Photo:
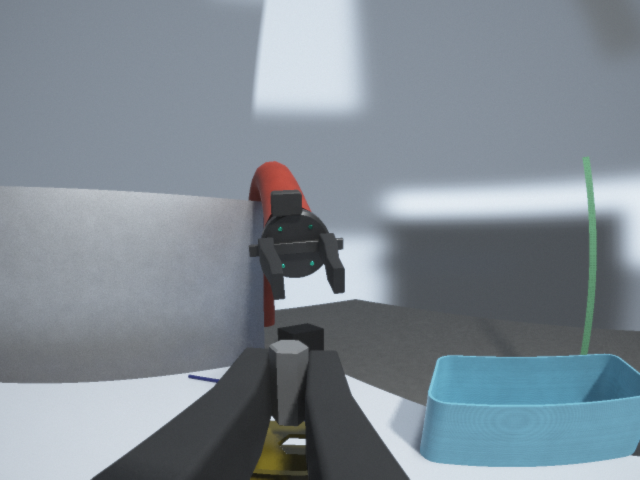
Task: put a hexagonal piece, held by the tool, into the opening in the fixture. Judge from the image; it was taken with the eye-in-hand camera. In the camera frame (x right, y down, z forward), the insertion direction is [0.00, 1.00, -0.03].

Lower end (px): (289, 418)
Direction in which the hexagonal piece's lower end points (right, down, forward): [-0.02, 1.00, 0.02]
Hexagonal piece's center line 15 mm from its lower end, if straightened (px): (288, 379)
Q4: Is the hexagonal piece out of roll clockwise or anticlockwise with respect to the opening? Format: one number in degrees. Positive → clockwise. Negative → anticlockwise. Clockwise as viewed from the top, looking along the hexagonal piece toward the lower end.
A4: 1
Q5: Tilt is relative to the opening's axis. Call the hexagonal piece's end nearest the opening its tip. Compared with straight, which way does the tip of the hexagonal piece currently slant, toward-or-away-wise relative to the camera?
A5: Away from the camera
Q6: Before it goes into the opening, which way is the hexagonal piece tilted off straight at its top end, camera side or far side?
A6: Camera side
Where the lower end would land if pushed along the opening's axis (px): (290, 437)
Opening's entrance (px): (298, 443)
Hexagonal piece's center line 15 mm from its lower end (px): (289, 380)
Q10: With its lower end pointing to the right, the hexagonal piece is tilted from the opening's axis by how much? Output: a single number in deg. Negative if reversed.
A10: -1
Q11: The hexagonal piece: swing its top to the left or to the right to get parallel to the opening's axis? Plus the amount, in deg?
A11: Left, 1°
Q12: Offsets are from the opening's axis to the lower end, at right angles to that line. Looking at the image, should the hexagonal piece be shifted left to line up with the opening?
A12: No
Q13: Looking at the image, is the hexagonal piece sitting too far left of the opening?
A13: Yes
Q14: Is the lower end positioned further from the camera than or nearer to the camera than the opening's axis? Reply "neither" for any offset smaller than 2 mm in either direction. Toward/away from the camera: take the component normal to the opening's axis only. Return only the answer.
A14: Further
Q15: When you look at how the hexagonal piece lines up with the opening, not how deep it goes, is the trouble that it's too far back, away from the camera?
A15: Yes
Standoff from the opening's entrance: 8.4 mm
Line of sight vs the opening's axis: 53°
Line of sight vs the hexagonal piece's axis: 56°
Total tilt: 3°
